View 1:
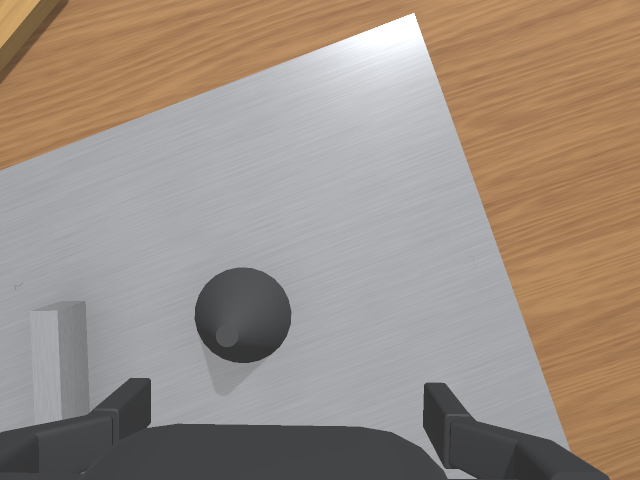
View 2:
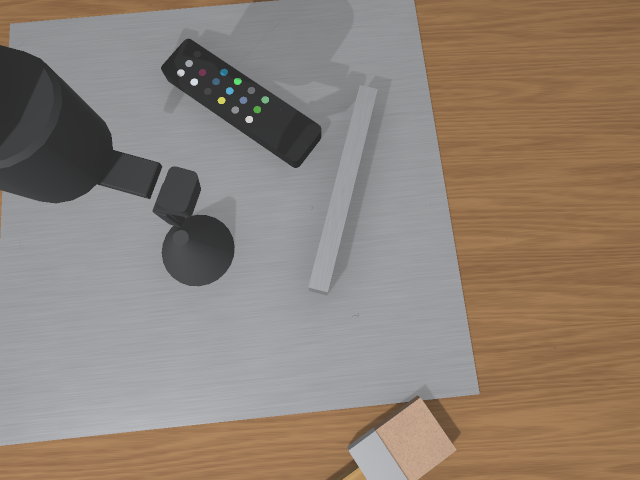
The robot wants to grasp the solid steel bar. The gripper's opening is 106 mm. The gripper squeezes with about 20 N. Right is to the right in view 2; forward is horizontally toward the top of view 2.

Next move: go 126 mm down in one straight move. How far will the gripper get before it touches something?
About 88 mm
